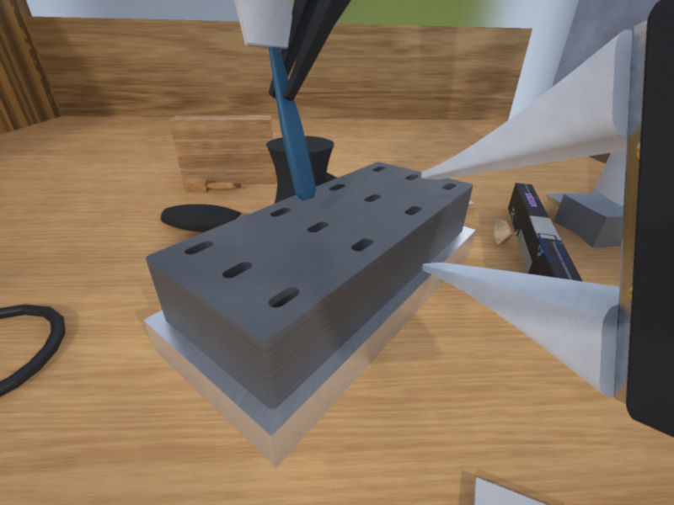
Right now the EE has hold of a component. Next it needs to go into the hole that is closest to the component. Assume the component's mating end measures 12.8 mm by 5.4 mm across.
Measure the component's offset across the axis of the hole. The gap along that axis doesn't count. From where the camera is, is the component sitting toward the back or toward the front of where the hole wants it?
back

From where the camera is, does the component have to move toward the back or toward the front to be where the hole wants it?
front

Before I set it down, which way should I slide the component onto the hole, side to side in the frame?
Right

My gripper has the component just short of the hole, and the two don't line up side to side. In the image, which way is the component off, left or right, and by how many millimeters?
Left, 5.1 mm

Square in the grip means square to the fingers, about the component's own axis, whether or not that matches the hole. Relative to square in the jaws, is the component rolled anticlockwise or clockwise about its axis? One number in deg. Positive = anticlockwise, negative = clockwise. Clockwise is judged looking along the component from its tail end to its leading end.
-4

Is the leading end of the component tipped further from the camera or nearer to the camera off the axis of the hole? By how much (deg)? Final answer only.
nearer, 18°

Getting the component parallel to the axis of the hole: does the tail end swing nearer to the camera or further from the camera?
nearer
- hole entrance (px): (318, 227)
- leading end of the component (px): (307, 199)
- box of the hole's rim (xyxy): [307, 221, 328, 232]
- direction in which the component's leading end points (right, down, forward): [0.20, 0.95, 0.24]
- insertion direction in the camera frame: [-0.02, 0.85, 0.52]
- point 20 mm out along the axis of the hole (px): (317, 191)
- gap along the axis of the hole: 13.4 mm
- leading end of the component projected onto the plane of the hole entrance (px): (308, 222)
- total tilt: 22°
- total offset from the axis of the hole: 7.5 mm
